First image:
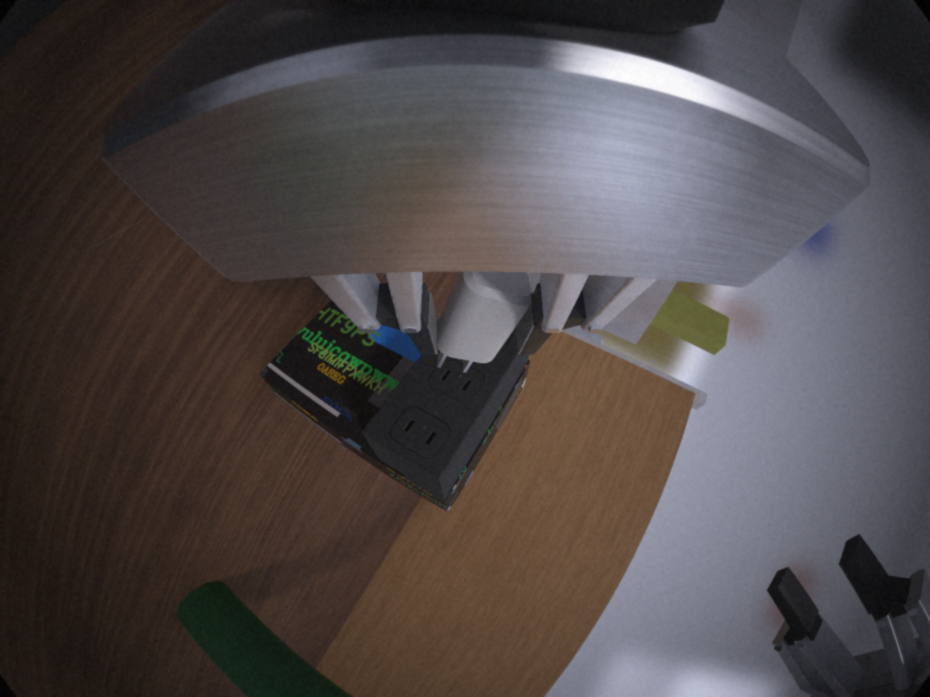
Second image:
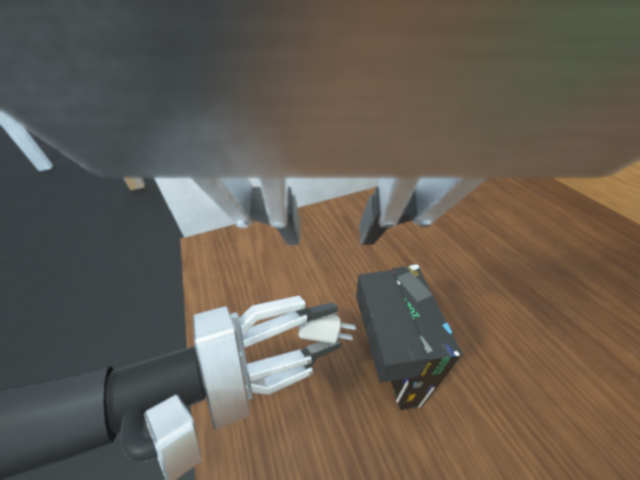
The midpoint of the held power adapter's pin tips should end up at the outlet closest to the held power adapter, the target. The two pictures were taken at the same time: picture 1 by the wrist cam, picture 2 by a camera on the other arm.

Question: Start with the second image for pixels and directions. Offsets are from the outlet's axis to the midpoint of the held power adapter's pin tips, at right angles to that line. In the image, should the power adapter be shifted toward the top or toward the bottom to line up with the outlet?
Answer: Toward the top

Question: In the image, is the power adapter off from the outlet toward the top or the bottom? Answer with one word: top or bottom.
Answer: bottom

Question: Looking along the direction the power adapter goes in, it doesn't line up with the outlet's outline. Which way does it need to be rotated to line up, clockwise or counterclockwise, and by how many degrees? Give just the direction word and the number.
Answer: clockwise 30

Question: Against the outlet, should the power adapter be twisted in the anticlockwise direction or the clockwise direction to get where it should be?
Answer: clockwise

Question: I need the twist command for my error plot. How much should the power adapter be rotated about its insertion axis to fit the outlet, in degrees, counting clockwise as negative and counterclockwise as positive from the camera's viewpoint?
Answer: -30°

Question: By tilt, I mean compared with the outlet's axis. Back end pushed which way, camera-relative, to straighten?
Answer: Away from the camera.

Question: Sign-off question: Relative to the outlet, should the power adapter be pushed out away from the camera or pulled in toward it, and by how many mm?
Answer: Out away from the camera, 1.8 mm

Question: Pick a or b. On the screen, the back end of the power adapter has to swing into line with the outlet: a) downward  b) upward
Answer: a

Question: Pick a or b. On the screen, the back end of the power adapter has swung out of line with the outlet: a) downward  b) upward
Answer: b
